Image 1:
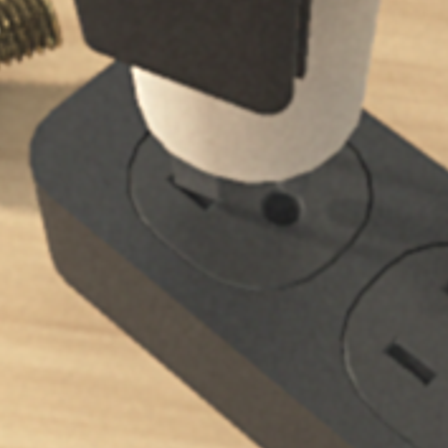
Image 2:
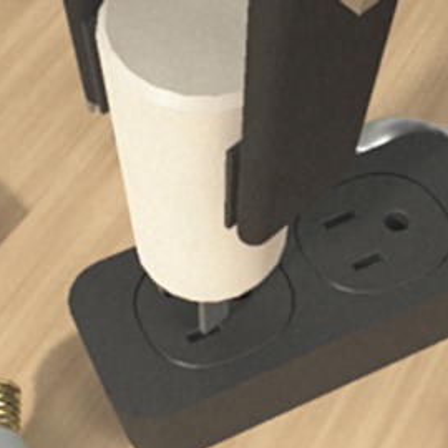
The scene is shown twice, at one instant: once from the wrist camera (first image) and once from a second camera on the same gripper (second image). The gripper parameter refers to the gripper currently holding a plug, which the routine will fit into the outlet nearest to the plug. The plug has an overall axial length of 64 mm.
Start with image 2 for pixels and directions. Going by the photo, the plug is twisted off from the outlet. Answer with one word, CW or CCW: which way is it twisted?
CCW

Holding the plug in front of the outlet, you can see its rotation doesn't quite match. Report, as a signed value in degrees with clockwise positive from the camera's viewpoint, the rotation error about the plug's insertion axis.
-17.8 degrees

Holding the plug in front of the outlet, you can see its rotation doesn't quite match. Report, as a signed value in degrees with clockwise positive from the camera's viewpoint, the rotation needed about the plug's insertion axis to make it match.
+17.8 degrees

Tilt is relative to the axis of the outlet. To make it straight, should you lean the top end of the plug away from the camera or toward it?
away

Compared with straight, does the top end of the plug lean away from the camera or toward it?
toward

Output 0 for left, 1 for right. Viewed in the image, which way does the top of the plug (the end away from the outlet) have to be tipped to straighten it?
0

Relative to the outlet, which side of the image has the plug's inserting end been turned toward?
Left
